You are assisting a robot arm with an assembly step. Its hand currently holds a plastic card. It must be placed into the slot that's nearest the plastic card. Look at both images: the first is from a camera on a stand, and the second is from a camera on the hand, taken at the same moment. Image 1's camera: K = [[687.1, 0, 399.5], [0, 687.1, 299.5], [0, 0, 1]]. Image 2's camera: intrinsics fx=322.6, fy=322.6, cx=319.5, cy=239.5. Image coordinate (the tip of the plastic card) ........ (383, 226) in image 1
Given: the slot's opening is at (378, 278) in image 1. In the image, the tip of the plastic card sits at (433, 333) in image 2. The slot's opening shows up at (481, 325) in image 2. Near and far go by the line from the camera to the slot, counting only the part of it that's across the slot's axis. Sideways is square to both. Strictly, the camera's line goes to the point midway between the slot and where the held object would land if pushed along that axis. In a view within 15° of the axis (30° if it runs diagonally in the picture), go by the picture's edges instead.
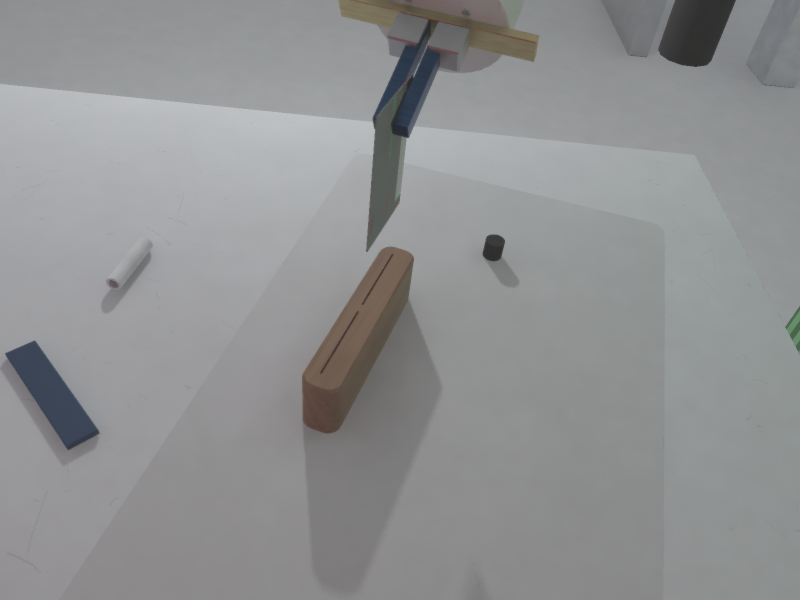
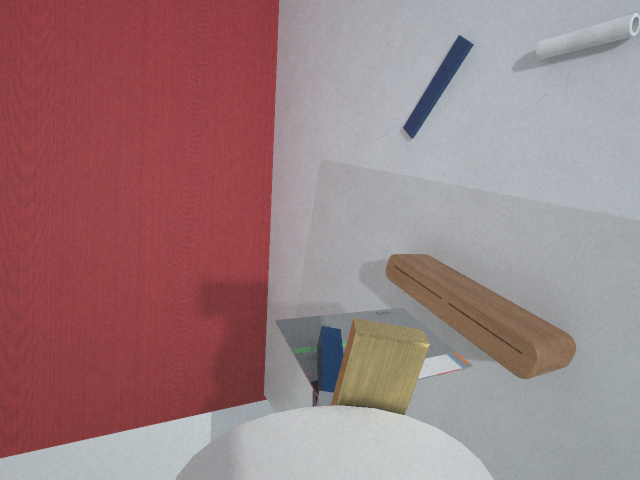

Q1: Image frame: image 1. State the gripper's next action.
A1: It's lined up and straight, so slide it straight in.

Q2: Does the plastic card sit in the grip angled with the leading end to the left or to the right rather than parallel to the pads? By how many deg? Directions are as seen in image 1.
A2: 0°

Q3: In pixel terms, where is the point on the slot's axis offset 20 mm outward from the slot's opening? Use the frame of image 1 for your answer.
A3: (380, 254)

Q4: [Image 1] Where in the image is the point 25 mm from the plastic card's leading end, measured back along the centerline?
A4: (386, 191)

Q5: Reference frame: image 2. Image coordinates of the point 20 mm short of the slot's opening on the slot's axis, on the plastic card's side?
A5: (459, 329)

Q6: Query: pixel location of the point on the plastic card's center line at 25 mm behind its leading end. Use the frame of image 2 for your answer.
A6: (399, 339)

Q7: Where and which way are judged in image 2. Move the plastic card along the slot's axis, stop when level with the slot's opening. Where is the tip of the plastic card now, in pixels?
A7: (481, 326)

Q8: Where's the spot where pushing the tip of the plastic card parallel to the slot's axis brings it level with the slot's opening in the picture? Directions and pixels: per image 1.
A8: (378, 278)
